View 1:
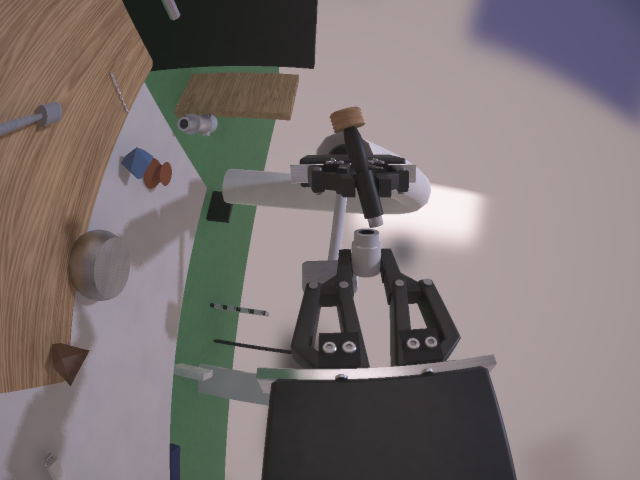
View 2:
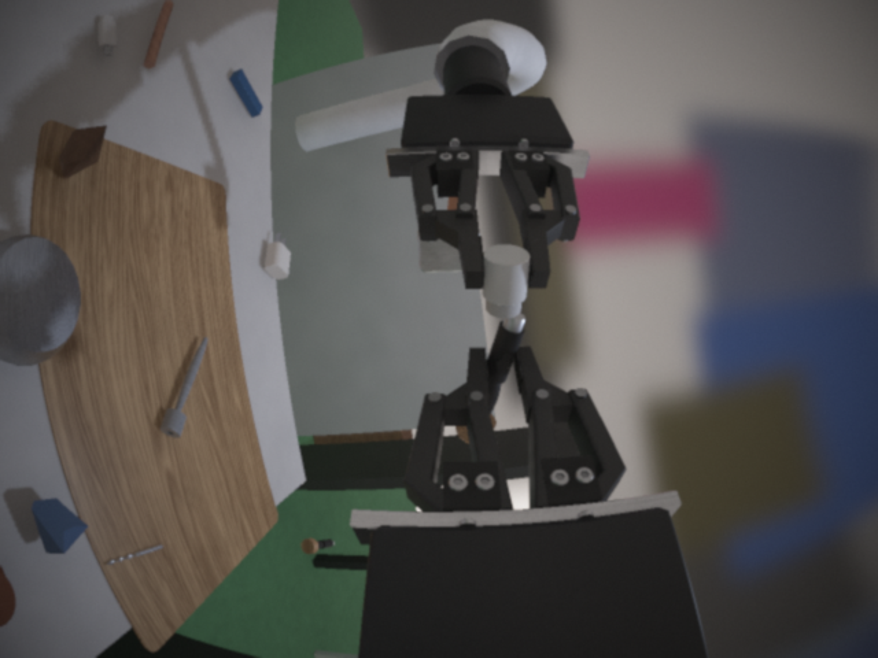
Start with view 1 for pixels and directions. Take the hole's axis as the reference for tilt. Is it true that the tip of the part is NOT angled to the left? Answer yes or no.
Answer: yes

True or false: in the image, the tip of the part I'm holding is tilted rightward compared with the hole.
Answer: True

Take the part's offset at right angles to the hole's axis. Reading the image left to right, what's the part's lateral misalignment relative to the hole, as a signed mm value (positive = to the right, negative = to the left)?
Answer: +5.4 mm

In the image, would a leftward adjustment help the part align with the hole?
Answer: Yes

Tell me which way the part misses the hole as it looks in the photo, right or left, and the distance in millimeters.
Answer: Right, 5.4 millimeters

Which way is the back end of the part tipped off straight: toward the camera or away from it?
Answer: The back end is tipped away from the camera.

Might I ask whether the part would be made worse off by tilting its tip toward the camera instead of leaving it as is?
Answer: Yes

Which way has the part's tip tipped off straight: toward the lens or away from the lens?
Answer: Toward the lens, by 6°.
